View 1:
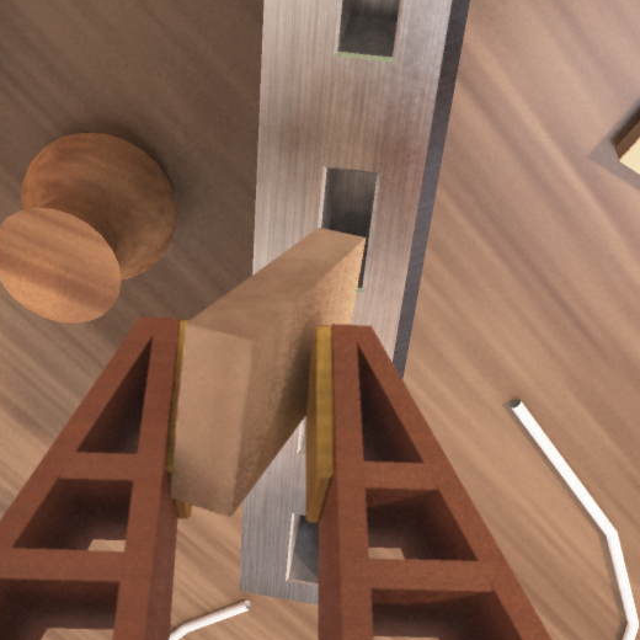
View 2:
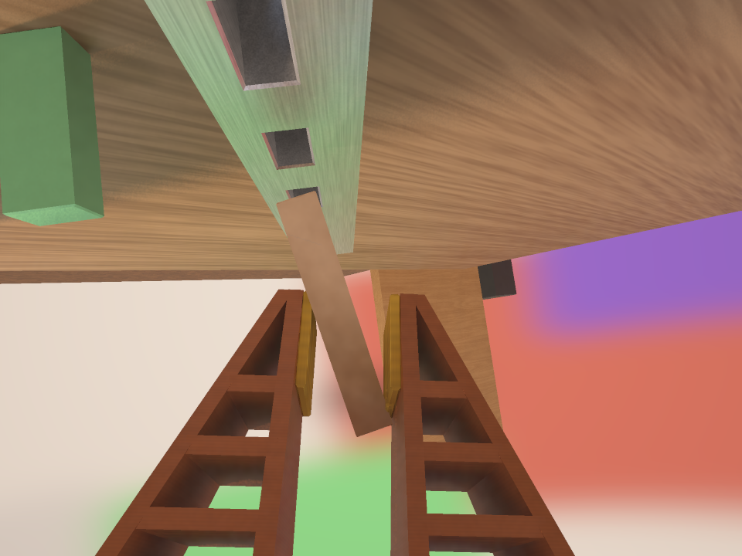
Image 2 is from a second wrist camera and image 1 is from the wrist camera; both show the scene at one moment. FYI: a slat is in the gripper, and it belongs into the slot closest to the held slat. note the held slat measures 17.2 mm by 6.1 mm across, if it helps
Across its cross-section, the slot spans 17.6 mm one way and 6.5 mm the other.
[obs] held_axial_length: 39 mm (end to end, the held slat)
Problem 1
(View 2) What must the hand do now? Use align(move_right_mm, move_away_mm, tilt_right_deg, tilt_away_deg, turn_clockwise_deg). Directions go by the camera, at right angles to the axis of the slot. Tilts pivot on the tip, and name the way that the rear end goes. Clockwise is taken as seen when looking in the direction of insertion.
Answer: align(0.0, 4.3, -12, -14, -1)
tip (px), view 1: x=331, y=296
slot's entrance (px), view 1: x=344, y=232
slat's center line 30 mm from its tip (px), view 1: x=245, y=385
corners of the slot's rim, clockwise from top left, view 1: x=326, y=169, x=377, y=175, x=362, y=289, x=315, y=283
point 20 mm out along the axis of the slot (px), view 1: x=326, y=316
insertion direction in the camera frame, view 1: [0.16, -0.55, 0.82]
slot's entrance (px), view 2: x=291, y=150
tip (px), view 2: x=296, y=197
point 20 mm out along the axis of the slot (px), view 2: x=305, y=264
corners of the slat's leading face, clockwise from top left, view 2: x=275, y=203, x=315, y=190, x=314, y=192, x=281, y=203
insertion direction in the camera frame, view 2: [-0.13, -0.99, 0.10]
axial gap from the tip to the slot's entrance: 9.4 mm
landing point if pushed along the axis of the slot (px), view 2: x=290, y=141
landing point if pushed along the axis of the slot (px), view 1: x=340, y=258
